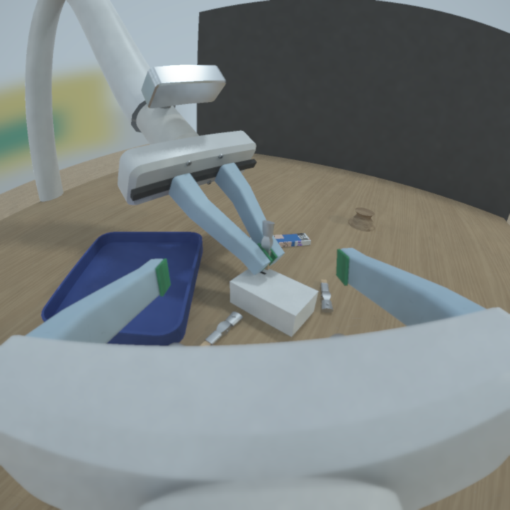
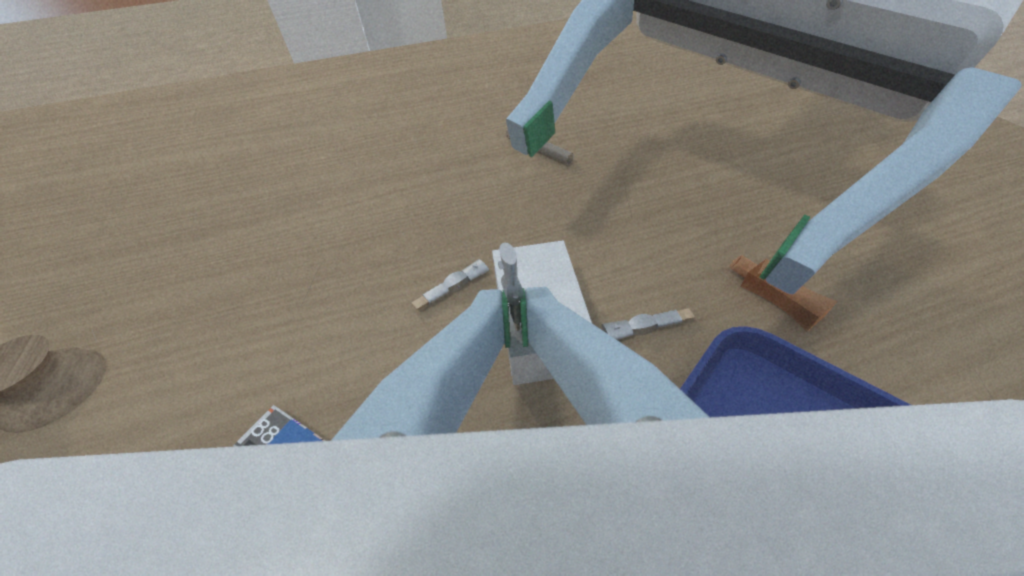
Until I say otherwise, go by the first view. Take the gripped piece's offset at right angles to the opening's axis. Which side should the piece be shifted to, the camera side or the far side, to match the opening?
The camera side, 2.9 mm.
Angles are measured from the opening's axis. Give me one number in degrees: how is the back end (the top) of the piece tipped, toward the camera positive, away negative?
-2.4°
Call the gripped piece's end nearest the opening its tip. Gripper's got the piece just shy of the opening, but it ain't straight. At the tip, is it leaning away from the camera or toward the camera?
Toward
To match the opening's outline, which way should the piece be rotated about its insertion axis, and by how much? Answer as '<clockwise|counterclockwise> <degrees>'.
clockwise 8.7
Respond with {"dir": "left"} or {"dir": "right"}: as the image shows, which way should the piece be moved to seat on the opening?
{"dir": "left"}
